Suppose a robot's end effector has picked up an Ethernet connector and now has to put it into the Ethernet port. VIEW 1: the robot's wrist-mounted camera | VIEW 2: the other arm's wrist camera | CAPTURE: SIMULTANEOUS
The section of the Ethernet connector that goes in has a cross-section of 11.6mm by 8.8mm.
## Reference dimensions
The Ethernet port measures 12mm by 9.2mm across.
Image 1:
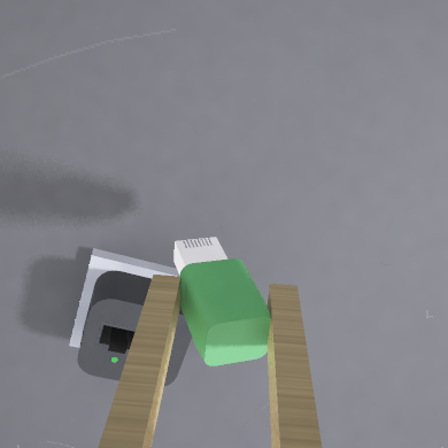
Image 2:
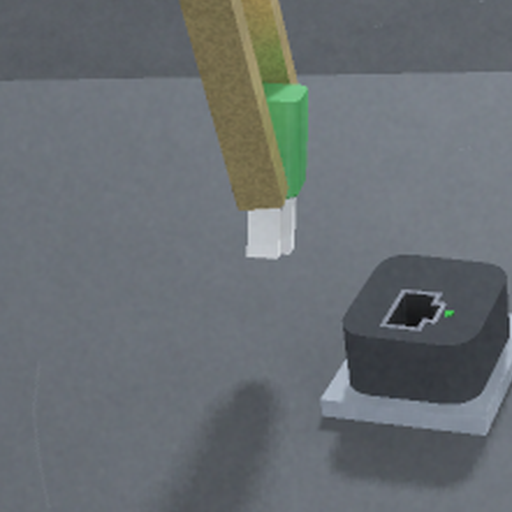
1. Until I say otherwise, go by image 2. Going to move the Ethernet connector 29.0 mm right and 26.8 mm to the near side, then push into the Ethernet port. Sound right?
No. Swing the Ethernet connector's rear end 9° left and 12° to the near side, pivoting on its tip. Twist it 15° clockwise, as seen from its rear end. Then make that move, and slide it straight in.
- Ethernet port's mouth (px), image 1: (120, 338)
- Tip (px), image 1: (194, 248)
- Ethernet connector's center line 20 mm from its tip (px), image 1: (216, 294)
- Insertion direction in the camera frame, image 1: [-0.08, -0.54, 0.84]
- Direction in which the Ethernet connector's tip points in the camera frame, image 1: [-0.30, -0.61, 0.73]
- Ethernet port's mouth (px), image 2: (411, 309)
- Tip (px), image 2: (267, 249)
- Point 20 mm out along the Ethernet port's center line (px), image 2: (404, 233)
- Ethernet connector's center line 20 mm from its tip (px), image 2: (270, 165)
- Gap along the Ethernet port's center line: 3.4 mm
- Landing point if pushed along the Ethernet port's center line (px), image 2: (268, 261)
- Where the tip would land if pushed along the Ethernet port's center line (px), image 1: (194, 242)
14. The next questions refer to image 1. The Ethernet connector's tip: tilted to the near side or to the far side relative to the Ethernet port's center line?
Near side
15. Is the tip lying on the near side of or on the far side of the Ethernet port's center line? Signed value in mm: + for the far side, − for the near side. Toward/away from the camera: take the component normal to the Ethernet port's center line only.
-33.7
